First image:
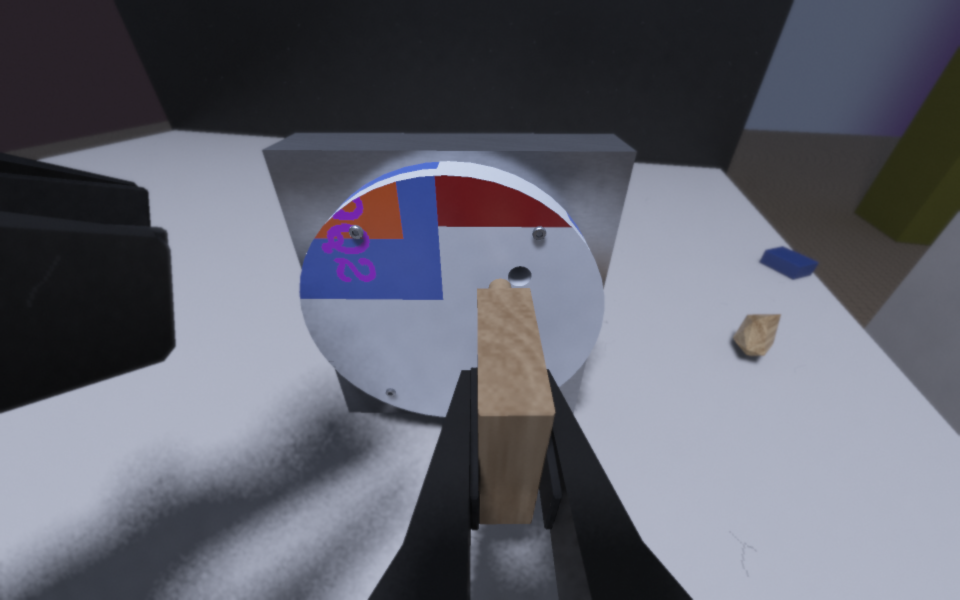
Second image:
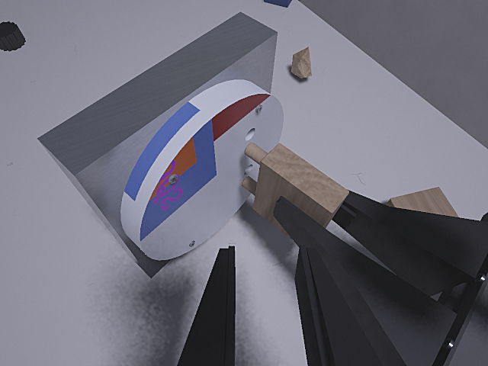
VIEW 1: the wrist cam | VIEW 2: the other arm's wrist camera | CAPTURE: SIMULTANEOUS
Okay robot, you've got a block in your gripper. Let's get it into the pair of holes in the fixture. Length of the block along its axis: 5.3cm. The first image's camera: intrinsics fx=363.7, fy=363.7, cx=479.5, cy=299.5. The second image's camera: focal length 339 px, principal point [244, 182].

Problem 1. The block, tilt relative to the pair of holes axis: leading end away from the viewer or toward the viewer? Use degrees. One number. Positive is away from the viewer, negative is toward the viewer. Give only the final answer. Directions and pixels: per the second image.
-3

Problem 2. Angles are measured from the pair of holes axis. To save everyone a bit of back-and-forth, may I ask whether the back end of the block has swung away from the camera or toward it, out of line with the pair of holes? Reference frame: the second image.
Away

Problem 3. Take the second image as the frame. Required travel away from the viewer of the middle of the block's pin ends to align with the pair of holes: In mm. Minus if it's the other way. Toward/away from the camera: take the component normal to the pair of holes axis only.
2.1

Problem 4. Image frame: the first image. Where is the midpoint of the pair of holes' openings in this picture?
[516, 315]

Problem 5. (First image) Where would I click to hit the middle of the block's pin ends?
[498, 325]

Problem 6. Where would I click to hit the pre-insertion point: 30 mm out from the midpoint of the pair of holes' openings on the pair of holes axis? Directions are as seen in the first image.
[523, 381]

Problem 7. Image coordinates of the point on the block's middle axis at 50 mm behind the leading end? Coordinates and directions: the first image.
[509, 467]

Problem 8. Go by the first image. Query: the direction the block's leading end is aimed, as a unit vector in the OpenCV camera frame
[-0.01, -0.62, 0.79]

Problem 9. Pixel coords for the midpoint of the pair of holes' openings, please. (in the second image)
[249, 153]

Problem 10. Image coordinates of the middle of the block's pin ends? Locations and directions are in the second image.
[246, 165]

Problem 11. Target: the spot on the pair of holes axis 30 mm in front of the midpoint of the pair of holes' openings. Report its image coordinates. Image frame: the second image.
[291, 184]

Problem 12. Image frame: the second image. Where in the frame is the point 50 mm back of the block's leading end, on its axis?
[321, 221]

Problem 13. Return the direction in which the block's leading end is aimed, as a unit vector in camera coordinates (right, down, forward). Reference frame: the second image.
[-0.76, -0.58, 0.30]

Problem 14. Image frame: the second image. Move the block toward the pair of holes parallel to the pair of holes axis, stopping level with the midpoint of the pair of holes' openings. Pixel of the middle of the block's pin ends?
[241, 161]

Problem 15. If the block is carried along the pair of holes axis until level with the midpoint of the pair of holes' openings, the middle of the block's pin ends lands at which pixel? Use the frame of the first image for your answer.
[497, 318]

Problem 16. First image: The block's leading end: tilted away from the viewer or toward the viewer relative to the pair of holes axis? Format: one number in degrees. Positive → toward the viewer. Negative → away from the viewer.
2

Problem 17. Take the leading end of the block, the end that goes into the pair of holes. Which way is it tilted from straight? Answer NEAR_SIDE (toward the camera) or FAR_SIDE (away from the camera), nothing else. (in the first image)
NEAR_SIDE

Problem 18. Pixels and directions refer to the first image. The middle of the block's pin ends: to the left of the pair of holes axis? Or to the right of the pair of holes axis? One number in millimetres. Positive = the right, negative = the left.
-6.6

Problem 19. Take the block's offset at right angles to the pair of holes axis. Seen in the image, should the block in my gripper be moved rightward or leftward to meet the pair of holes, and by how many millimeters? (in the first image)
Rightward, 6.6 mm
